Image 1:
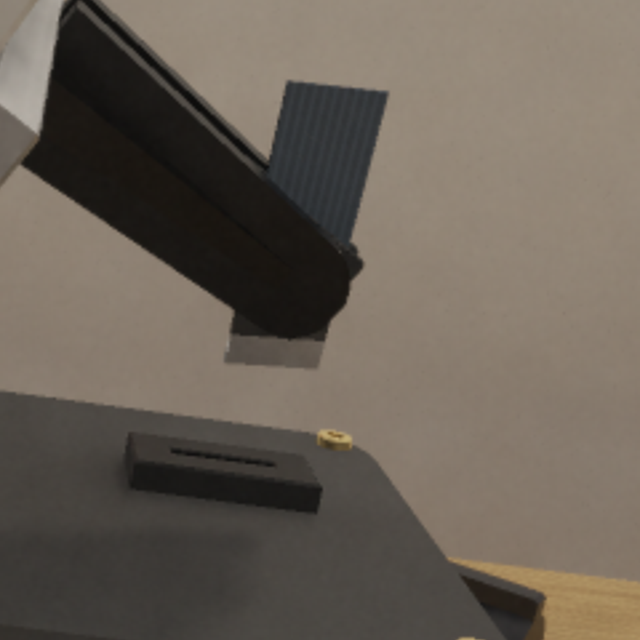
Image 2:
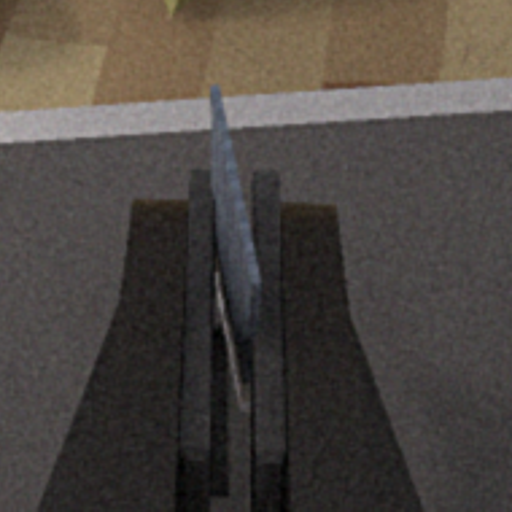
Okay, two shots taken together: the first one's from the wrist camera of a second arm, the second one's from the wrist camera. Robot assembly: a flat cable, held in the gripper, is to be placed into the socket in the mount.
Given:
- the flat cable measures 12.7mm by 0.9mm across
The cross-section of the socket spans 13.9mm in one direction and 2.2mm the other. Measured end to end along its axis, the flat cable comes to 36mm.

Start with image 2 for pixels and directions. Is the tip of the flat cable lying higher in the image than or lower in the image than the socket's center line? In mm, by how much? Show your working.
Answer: Tip at x=230, y=330, socket at x=214, y=408
Gap along the axis ≈ 14.3 mm
Pushed straight in, it lands at x=257, y=369
Its miss has a component of 37.3 px toward the top of the picture
Scale that way ≈ 12.0 px/mm
Offset = 37.3 / 12.0 = 3.1 mm
Answer: Higher, 3.1 mm
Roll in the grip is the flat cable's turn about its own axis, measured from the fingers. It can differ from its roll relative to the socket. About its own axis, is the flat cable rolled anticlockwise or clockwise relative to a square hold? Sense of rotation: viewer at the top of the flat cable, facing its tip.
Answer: Anticlockwise
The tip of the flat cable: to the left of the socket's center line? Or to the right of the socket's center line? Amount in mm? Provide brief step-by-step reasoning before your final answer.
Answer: Tip at x=230, y=330, socket at x=214, y=408
Gap along the axis ≈ 14.3 mm
Pushed straight in, it lands at x=257, y=369
Its miss has a component of 43.4 px to the right
Scale that way ≈ 11.22 px/mm
Offset = 43.4 / 11.22 = 3.9 mm
Answer: Right, 3.9 mm
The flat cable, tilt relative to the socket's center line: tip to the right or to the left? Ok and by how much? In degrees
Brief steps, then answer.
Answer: Tip at x=230, y=330
30 mm back along its center line: x=234, y=212
If it were straight, that would be at x=155, y=218
The difference has a component of 77.2 px to the right
At about 15.14 px/mm, that's 77.2 / 15.14 = 5.1 mm
Its top leans asin(5.1 / 30) = 10° that way, so its tip points to the left
Answer: Left, 10°
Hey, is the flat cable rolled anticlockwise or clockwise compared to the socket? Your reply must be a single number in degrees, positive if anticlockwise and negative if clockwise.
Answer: +11
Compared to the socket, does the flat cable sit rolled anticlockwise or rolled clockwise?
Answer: Anticlockwise
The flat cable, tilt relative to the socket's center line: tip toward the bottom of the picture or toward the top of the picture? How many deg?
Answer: 0°
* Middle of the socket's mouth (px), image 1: x=223, y=457
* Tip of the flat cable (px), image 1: x=270, y=364
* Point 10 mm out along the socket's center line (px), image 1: x=236, y=386
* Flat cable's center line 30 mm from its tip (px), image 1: x=325, y=138
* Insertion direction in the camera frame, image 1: [-0.14, 0.95, 0.29]
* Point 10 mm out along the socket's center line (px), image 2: x=193, y=384
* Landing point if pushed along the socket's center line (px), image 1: x=250, y=469
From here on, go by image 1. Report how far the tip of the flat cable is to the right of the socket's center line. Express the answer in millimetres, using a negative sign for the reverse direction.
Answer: +3.8
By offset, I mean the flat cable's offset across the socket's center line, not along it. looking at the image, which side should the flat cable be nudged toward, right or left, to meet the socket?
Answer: left
